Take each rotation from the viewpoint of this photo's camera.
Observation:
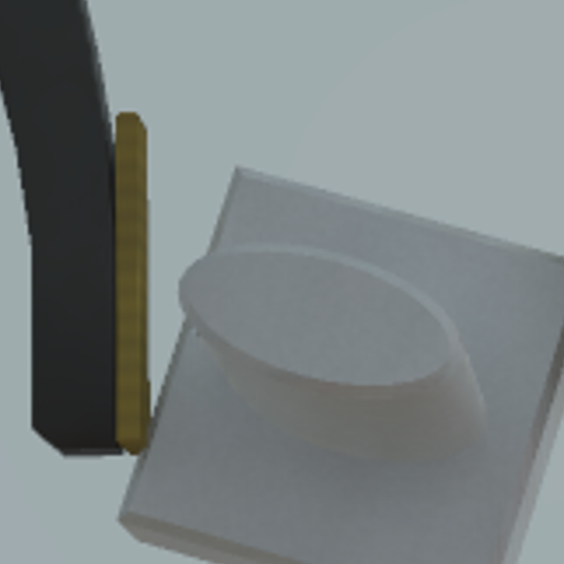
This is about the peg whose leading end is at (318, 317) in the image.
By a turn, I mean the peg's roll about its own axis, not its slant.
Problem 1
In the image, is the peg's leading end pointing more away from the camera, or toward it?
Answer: Toward
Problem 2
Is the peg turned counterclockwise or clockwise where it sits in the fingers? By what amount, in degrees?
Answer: Clockwise, 19 degrees
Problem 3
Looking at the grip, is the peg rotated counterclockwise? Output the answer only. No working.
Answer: No
